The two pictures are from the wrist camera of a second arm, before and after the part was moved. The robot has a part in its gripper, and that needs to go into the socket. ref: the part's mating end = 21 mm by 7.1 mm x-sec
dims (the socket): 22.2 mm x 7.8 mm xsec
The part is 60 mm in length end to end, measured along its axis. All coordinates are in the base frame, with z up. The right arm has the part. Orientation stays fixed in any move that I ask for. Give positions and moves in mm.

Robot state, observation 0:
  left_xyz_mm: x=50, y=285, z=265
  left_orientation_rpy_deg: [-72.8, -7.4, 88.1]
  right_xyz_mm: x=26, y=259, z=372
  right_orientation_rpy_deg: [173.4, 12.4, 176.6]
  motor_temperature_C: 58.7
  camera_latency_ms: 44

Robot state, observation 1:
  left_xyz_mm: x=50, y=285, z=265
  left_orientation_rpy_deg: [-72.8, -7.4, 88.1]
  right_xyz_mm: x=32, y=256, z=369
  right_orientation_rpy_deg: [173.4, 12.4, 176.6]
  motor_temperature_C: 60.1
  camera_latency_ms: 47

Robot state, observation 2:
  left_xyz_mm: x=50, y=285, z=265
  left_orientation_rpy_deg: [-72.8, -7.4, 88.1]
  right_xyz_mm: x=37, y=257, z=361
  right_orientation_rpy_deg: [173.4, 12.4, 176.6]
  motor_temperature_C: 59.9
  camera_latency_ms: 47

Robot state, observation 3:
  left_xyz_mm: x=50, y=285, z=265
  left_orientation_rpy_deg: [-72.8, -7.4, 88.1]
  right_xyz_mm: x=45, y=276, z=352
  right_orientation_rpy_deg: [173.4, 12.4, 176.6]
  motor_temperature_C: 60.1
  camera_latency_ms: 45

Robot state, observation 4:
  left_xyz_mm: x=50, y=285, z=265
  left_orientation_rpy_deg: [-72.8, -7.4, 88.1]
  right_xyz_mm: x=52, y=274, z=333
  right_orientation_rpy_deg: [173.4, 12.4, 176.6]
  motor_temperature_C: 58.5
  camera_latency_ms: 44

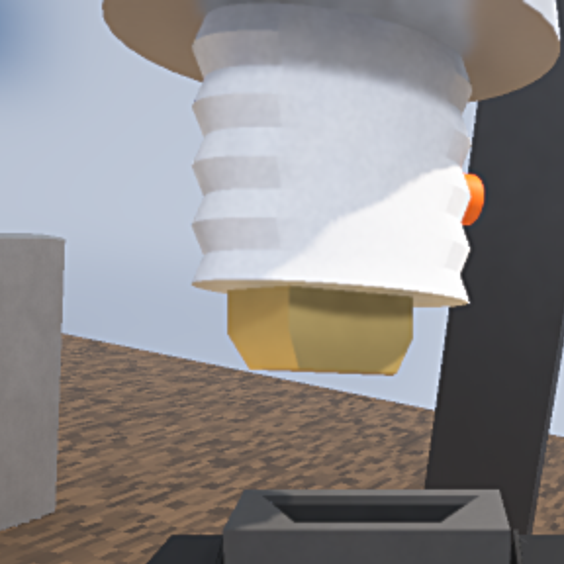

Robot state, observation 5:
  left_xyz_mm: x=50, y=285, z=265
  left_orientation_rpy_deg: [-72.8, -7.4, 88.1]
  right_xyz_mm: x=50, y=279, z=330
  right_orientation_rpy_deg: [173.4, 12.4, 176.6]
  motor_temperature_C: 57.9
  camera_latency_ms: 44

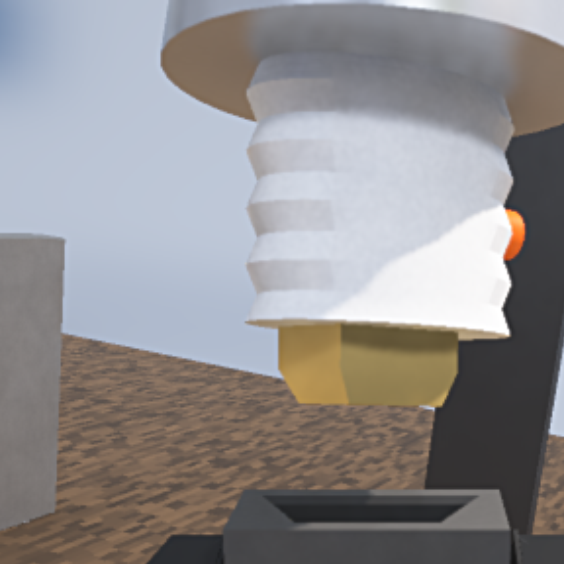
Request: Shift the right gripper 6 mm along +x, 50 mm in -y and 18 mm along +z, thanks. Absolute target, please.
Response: x=56, y=229, z=348
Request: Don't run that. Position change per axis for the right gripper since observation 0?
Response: x=24, y=20, z=-42
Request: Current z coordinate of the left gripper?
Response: 265 mm
